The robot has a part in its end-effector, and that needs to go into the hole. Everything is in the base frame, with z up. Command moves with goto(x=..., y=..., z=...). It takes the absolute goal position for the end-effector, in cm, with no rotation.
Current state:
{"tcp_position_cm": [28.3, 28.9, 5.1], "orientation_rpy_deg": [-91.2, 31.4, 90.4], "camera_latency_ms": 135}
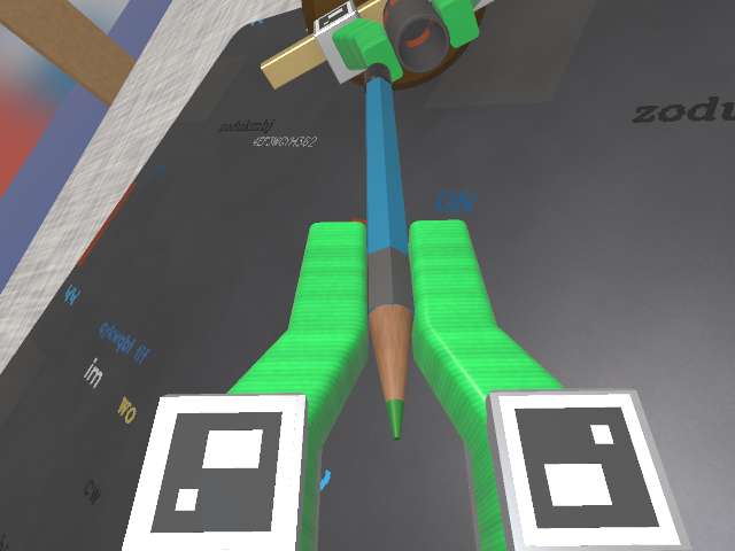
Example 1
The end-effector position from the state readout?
[28.3, 28.9, 5.1]
